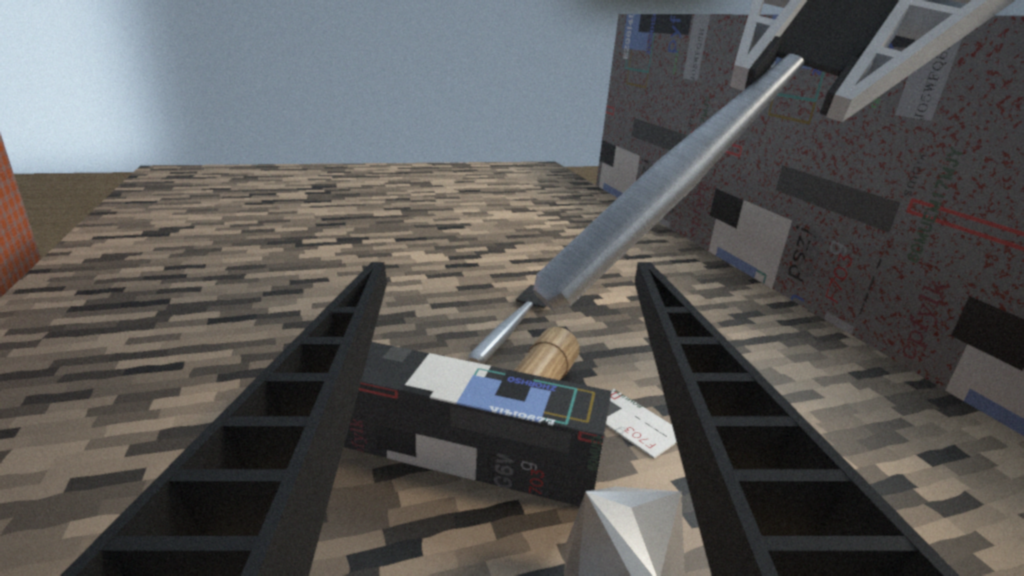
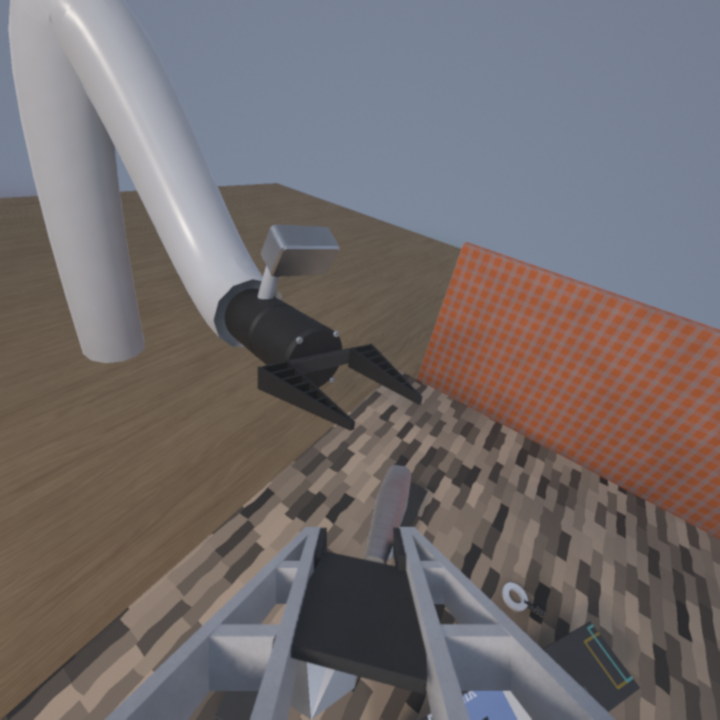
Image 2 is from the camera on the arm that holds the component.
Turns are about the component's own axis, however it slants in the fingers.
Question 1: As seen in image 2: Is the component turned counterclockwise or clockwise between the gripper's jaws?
Clockwise
